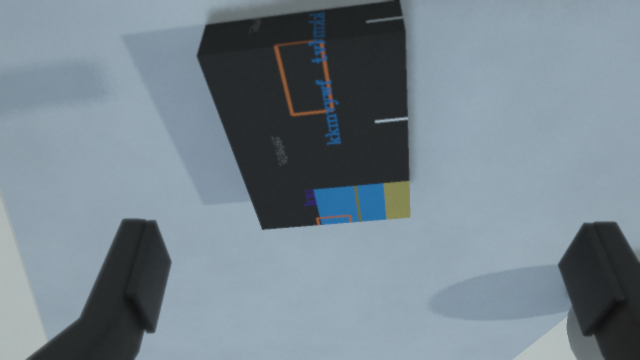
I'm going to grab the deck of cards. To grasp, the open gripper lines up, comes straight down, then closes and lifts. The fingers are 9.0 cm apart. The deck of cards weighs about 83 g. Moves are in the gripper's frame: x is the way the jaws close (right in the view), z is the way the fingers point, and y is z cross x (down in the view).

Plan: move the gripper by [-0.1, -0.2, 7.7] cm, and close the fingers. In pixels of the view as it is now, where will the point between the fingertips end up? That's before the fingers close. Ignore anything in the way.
[351, 41]

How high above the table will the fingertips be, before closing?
0.9 cm

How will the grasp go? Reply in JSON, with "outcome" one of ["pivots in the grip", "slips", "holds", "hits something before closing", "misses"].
{"outcome": "hits something before closing"}

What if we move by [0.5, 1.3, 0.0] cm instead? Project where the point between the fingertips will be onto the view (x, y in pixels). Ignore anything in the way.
[383, 273]

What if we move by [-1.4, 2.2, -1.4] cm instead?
[304, 346]

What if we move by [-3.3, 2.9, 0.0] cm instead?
[232, 305]
